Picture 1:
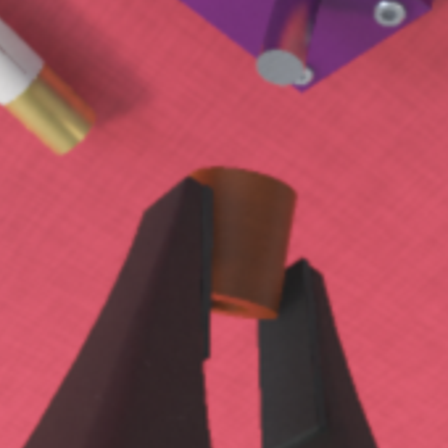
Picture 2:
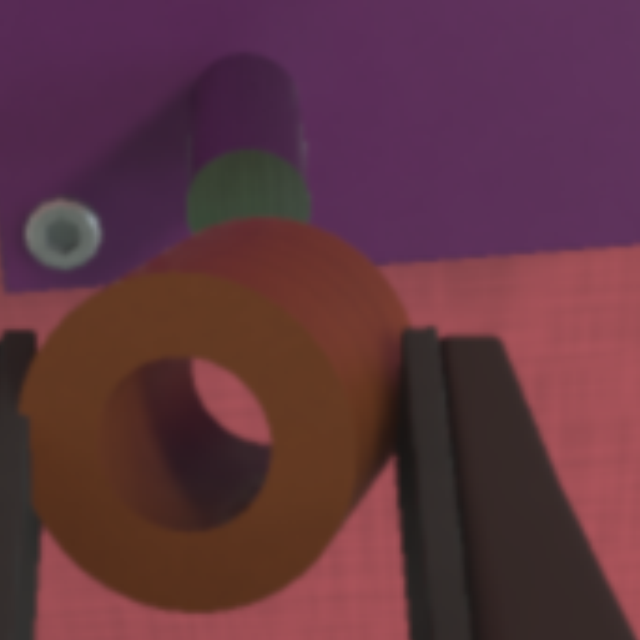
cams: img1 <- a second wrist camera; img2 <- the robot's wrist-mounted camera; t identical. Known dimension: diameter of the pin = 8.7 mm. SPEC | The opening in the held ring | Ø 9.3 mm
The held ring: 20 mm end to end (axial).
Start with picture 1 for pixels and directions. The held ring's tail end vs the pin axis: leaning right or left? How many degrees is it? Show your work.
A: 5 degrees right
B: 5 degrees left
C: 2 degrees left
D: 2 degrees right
Leading end at (242, 186)
10 mm back along its center line: (231, 245)
If it were straight, that would be at (228, 236)
The difference has a component of 4.8 px right
At about 6.36 px/mm, that's 4.8 / 6.36 = 0.8 mm
Its tail end leans asin(0.8 / 10) = 5° that way, so its leading end points left
Answer: A

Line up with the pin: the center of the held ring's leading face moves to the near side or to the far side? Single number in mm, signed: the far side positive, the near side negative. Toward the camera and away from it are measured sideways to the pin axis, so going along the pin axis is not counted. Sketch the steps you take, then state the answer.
Picture 1: leading end at (242, 186), pin at (279, 68)
Picture 2: leading end at (268, 367), pin at (248, 208)
Let g be the gap along the axis, d the offset away from picture 1's camera, and s the offset to the right in picture 1
s ≈ -0.9 mm
In picture 1 it looks 19.7 mm out along the axis: 0.72 g + 0.7 d = 19.7
In picture 2 it looks 9.4 mm out along the axis: 0.36 g - 0.78 d + 0.51 s = 9.4
Solving: g = 27.4 mm, d = 0.0 mm
Answer: 0.0

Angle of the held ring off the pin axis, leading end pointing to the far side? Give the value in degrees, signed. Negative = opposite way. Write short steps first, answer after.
If it were straight, the held ring would be seen about 54° from end-on
It's seen about 72° from end-on
Its tail end leans 72 - 54 = 18° to the far side, so its leading end points to the near side
Answer: -18
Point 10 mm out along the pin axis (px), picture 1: (268, 108)
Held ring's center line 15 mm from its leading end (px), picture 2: (206, 423)
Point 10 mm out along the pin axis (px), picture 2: (250, 262)
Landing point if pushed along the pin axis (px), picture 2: (259, 202)
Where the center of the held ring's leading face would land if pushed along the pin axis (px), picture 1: (275, 66)

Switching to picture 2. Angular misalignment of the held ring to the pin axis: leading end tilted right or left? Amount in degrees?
Right, 13 degrees

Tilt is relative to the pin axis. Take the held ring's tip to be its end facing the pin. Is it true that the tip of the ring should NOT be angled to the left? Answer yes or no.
no

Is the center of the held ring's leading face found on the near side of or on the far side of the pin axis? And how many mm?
Near side, 0.4 mm
